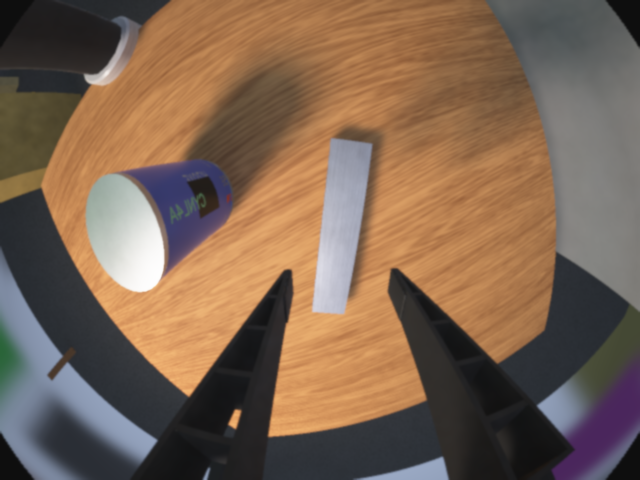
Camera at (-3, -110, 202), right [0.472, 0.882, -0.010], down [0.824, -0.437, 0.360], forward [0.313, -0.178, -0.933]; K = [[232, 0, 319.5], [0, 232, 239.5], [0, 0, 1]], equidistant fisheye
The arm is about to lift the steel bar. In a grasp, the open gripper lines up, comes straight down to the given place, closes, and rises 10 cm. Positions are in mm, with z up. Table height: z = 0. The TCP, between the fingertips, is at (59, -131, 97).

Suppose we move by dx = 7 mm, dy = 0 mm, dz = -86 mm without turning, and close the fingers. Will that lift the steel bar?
Yes.

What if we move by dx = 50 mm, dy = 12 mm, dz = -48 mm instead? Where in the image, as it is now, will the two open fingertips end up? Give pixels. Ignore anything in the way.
(345, 290) and (407, 288)

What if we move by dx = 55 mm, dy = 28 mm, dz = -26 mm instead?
(371, 304) and (435, 299)
